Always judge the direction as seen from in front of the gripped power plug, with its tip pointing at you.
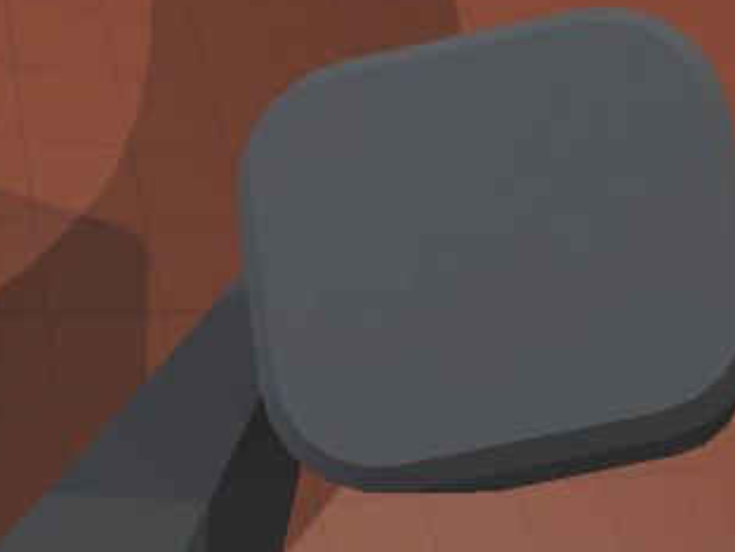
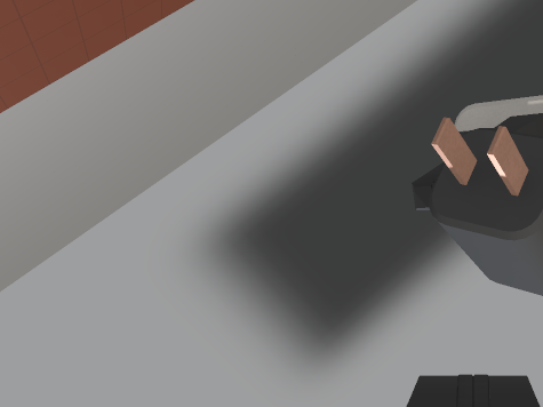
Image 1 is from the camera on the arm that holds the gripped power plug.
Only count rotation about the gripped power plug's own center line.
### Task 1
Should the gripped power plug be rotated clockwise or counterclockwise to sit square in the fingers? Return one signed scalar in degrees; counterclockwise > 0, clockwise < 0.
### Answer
11
